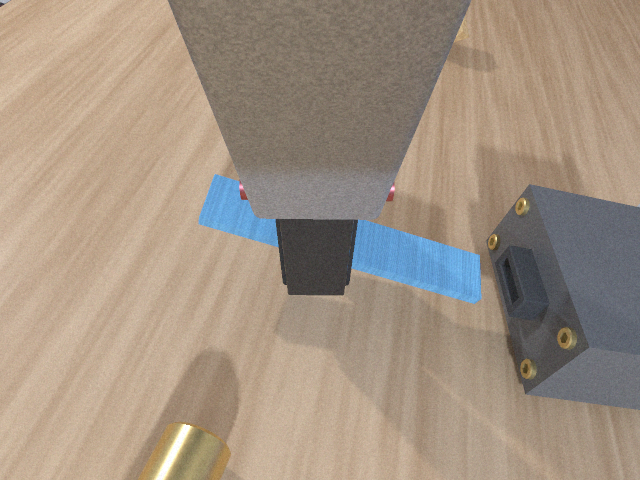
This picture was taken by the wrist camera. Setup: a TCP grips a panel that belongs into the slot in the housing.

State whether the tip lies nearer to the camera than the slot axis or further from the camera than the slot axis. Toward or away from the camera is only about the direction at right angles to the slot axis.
Nearer

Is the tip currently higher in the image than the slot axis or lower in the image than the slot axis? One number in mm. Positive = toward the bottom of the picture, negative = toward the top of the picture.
1.4

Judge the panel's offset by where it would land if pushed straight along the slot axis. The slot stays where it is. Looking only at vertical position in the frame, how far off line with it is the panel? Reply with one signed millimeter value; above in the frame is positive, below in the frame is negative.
-1.4 mm

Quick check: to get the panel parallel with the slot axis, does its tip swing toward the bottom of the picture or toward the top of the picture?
Up

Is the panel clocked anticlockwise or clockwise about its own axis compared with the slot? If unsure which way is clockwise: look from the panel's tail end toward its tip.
Clockwise

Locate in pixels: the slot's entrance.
[508, 279]

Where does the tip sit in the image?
[477, 279]

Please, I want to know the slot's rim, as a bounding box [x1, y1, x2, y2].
[500, 256, 517, 304]

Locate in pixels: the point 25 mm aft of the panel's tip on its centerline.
[400, 256]

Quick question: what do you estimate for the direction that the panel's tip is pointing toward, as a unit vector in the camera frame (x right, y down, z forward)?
[0.95, 0.28, 0.16]

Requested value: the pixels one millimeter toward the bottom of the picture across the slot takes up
3.2

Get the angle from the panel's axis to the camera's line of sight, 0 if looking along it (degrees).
63

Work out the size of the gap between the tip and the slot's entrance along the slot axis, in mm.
11.4

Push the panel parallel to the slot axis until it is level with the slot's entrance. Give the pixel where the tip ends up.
[512, 285]
